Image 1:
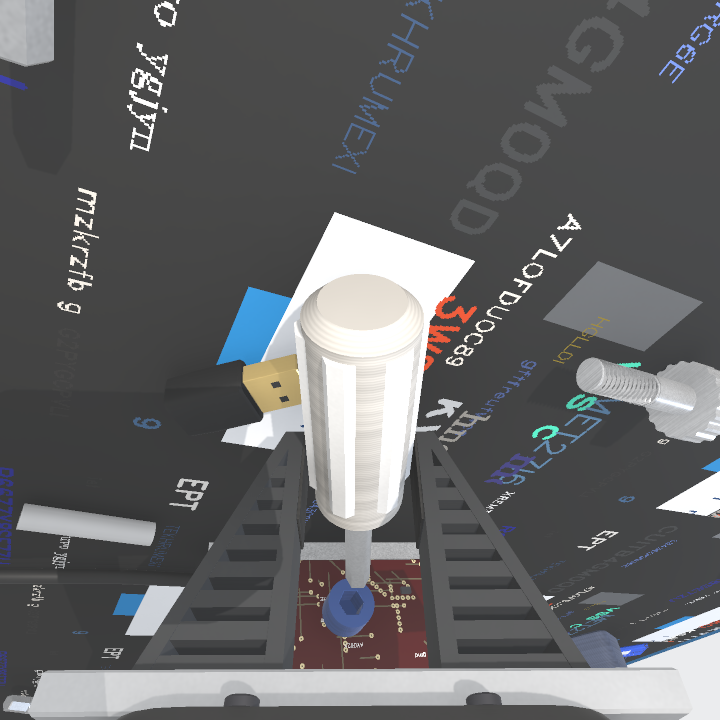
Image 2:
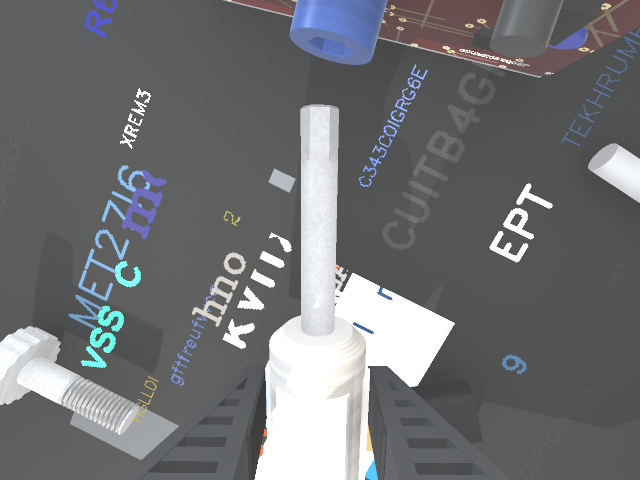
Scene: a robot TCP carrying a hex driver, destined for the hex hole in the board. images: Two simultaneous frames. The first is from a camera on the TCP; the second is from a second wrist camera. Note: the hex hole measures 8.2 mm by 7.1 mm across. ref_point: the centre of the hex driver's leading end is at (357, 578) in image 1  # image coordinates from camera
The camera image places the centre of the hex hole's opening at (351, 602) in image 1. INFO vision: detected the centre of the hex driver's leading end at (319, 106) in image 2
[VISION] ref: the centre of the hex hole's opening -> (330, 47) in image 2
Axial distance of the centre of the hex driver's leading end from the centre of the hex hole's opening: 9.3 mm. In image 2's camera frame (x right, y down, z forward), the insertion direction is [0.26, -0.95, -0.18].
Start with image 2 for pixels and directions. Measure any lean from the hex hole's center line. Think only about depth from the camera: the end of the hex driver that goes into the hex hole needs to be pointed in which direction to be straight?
Away from the camera
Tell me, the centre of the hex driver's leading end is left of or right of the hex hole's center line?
Right
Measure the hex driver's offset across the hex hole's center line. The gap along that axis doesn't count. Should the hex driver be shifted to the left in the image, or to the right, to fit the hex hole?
It should be shifted to the left.
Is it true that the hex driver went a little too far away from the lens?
Yes
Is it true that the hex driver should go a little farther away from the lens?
No
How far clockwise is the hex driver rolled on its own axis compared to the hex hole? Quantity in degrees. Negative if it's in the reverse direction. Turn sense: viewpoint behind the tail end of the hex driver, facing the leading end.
6.5
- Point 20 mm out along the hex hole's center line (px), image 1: (368, 578)
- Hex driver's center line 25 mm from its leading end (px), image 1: (358, 538)
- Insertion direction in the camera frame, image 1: [-0.26, 0.66, 0.71]
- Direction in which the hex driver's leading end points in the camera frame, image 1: [-0.01, 0.72, 0.70]
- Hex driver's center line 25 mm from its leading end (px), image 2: (318, 234)
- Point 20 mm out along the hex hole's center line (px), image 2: (302, 160)
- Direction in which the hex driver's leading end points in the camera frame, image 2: [0.01, -0.97, -0.24]
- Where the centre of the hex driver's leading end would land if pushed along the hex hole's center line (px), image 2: (332, 55)
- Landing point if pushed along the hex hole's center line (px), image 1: (350, 589)
